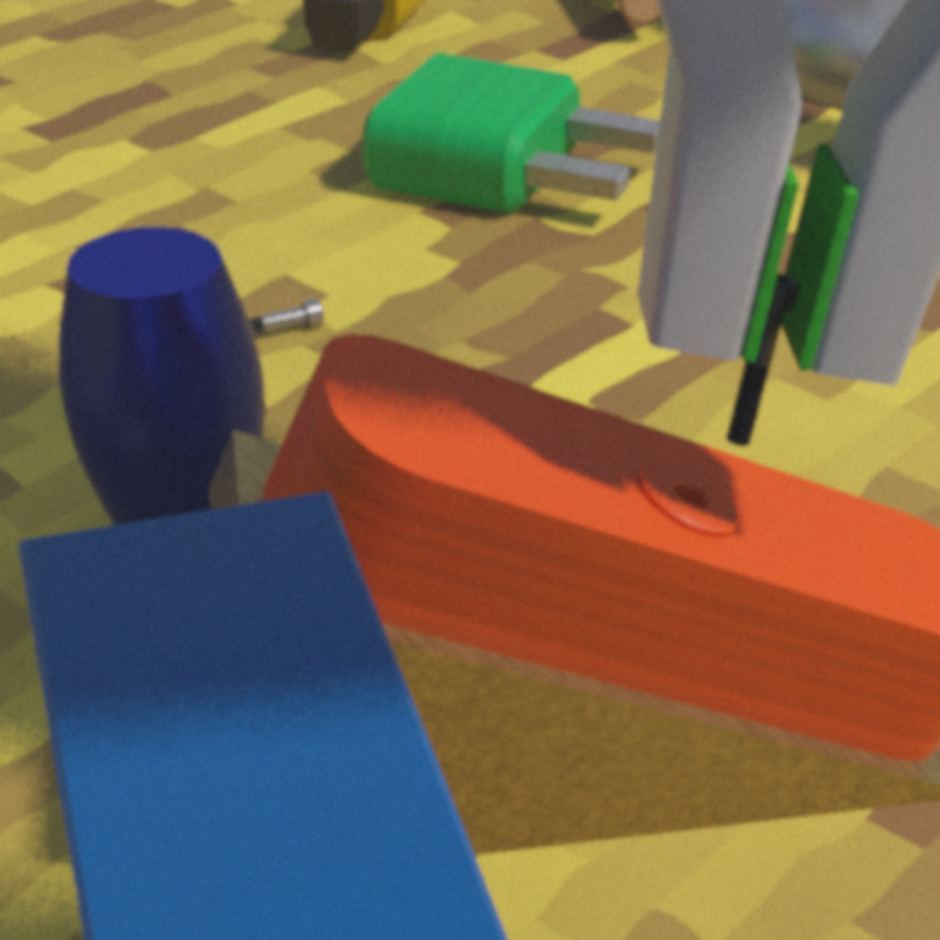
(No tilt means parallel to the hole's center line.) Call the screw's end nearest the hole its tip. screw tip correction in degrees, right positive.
-16

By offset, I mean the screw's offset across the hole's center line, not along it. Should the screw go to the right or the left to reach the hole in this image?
The left
